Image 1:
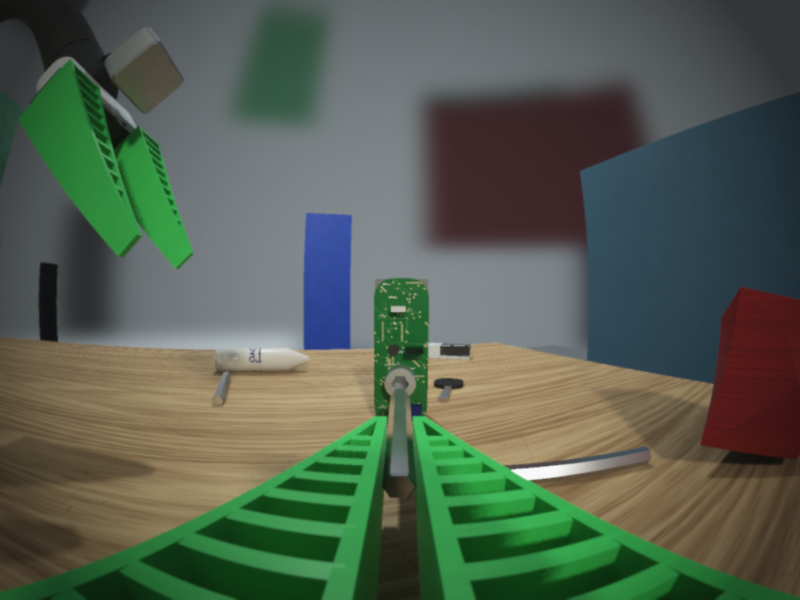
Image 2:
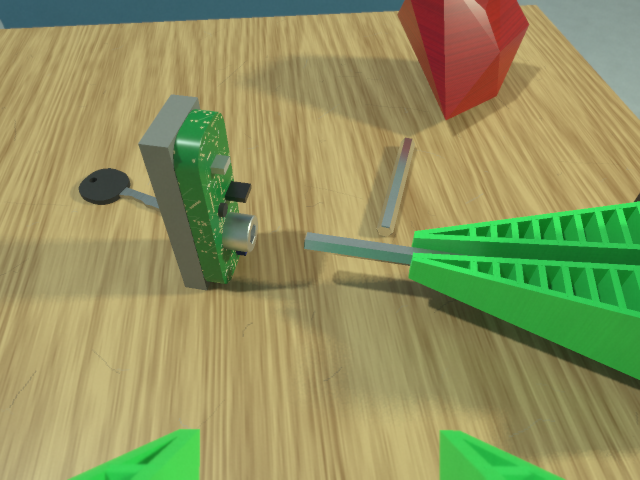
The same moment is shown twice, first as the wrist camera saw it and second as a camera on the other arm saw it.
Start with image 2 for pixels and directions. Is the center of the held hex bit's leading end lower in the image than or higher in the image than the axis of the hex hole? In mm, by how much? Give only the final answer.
0.1 mm higher
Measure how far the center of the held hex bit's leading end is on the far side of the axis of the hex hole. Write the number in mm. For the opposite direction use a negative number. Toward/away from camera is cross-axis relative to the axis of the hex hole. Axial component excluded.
-0.1
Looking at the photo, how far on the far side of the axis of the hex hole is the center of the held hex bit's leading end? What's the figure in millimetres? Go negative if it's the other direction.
-0.1
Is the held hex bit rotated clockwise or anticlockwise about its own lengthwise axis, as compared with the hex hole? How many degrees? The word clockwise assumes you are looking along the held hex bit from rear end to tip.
0°
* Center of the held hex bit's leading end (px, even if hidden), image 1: (400, 396)
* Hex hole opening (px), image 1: (400, 383)
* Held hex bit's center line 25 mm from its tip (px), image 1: (399, 416)
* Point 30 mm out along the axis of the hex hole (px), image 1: (400, 402)
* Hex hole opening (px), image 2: (253, 233)
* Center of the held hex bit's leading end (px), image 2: (305, 241)
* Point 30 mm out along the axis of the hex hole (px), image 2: (322, 243)
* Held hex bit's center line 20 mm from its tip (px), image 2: (352, 248)
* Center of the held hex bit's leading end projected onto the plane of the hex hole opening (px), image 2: (253, 233)
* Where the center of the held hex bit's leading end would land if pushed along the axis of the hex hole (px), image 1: (400, 383)
